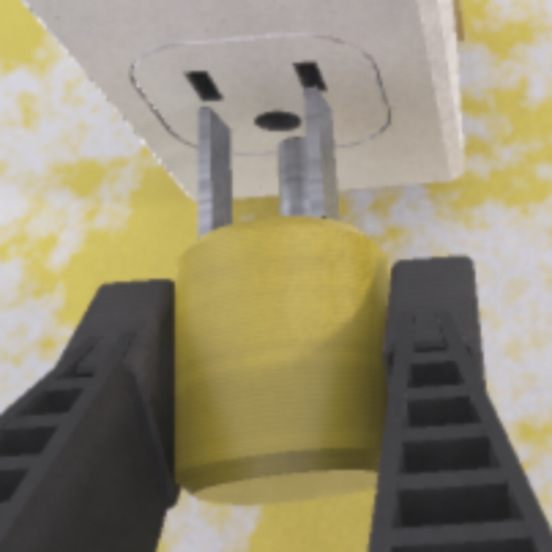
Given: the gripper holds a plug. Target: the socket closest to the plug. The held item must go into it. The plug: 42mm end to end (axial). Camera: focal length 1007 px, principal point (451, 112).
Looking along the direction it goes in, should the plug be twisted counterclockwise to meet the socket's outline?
No.

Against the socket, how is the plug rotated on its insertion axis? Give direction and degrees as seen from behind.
Anticlockwise 6°

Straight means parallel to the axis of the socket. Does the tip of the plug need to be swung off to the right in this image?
Yes.

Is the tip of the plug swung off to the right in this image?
No.

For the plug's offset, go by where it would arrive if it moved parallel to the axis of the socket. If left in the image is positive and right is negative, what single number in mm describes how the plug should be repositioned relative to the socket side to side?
+1.6 mm

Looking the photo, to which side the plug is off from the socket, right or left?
Right
